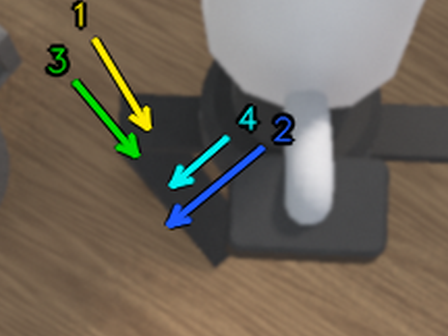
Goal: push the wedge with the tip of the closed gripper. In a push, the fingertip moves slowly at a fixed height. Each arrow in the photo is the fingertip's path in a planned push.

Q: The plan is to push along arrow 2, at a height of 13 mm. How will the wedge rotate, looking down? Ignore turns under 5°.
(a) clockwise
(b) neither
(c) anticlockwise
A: a
